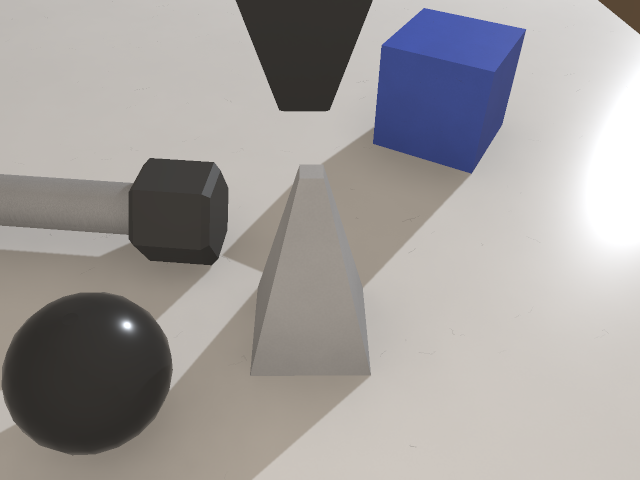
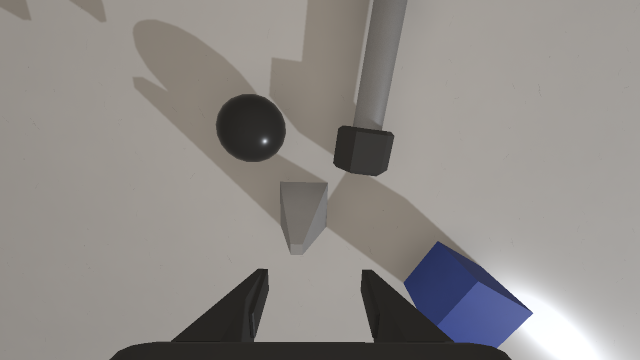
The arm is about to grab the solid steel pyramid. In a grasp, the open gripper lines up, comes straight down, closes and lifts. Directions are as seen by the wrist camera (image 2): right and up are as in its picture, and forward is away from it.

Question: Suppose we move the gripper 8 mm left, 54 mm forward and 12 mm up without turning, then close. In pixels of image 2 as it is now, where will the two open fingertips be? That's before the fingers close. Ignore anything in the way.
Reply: (273, 231) and (336, 231)

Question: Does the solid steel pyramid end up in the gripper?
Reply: Yes

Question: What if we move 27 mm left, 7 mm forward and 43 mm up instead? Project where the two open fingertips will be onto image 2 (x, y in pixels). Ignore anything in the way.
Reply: (222, 195) and (310, 196)

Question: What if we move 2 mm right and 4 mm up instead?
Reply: (272, 271) and (364, 271)
